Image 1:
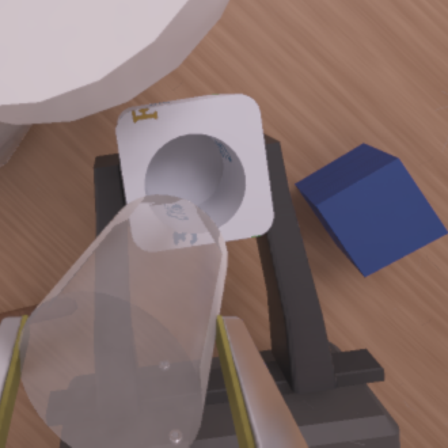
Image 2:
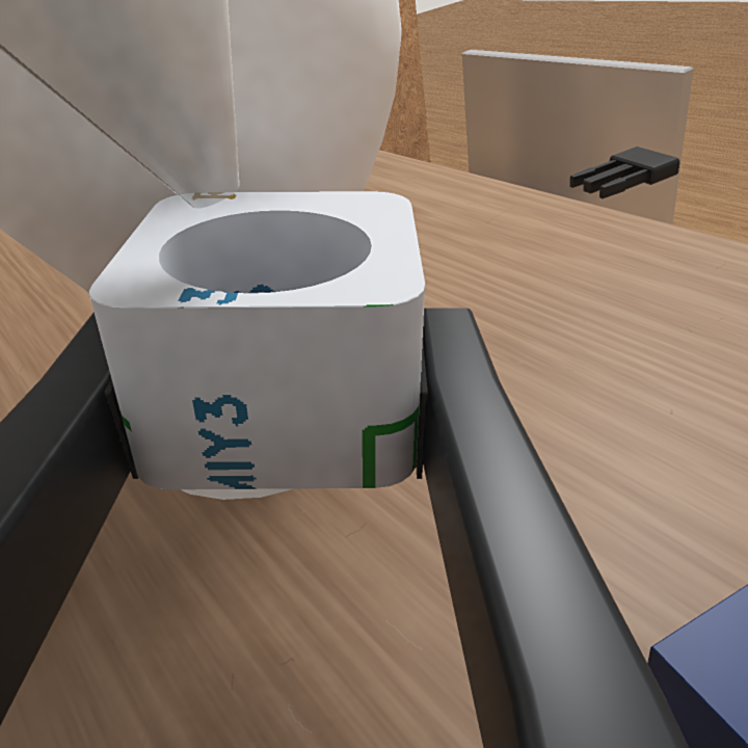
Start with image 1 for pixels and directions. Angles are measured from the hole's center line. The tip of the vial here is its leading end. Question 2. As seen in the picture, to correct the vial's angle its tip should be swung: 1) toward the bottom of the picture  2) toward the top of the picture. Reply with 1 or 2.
1
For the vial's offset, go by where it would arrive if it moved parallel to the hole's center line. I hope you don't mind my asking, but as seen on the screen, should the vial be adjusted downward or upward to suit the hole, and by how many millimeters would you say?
Upward, 6 mm
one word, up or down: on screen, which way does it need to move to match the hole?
up
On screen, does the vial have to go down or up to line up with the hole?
Up
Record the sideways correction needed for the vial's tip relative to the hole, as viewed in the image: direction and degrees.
Left, 19°
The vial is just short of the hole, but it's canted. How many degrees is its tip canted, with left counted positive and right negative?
-19°
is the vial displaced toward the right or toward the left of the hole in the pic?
toward the left
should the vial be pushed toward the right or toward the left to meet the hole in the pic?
toward the right
